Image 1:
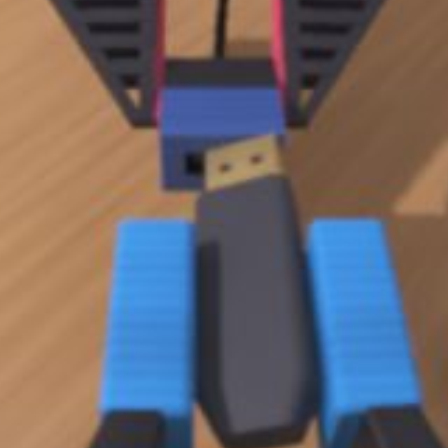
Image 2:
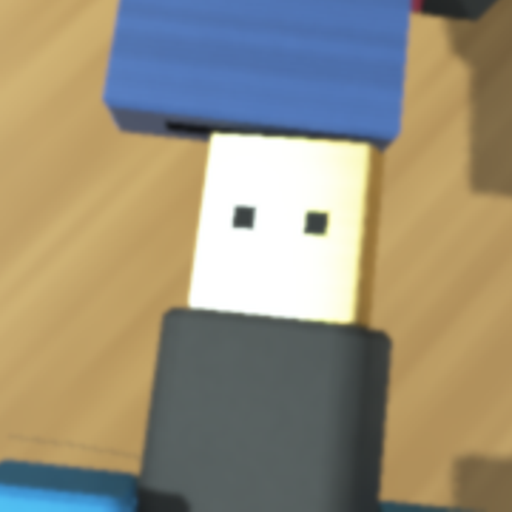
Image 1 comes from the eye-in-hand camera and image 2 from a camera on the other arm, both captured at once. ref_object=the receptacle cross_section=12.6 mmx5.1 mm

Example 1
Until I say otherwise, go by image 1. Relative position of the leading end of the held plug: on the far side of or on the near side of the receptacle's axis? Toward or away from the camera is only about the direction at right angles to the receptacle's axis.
Near side
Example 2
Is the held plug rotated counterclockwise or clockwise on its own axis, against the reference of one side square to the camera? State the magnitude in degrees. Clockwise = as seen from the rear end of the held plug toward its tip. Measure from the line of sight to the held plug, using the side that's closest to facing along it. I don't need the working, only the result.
Counterclockwise, 15°
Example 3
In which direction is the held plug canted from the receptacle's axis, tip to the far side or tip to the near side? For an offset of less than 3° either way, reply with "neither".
neither
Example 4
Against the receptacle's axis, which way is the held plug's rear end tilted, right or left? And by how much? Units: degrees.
0°
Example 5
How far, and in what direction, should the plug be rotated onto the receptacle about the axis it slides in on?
20 degrees clockwise
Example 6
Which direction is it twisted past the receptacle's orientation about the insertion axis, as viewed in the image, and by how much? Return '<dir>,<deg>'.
counterclockwise,20
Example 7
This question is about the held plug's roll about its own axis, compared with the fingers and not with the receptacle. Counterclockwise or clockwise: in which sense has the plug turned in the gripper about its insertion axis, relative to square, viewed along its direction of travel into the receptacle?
Counterclockwise
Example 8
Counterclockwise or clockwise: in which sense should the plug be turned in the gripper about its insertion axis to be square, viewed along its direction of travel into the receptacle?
Clockwise
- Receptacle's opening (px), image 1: (221, 164)
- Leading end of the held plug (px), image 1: (243, 151)
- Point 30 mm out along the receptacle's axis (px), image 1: (225, 304)
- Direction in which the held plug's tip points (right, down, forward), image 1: [0.00, -0.69, 0.72]
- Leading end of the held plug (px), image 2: (298, 142)
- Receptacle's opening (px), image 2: (249, 135)
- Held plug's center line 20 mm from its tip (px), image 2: (264, 447)
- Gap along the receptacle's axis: 0.5 mm
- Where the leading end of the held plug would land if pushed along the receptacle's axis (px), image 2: (299, 135)
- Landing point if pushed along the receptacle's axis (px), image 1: (243, 149)
